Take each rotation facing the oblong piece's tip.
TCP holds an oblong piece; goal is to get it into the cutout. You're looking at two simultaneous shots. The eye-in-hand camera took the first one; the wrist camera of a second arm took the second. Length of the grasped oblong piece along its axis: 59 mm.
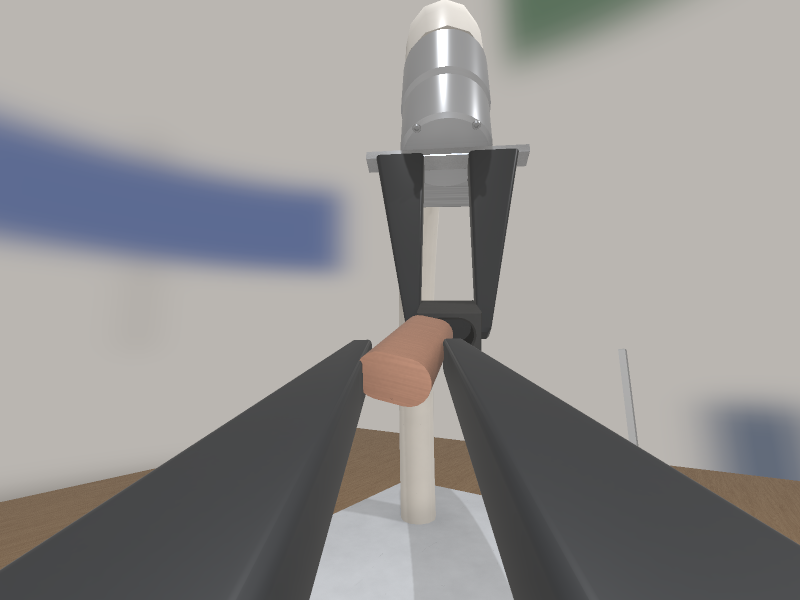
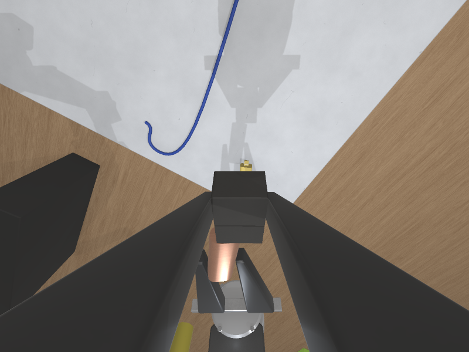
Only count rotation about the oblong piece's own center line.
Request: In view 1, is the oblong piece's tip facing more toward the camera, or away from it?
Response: Away
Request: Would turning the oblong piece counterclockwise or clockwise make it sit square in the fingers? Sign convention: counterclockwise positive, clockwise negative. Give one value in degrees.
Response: -11
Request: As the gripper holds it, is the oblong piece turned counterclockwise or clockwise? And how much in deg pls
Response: Counterclockwise, 11°
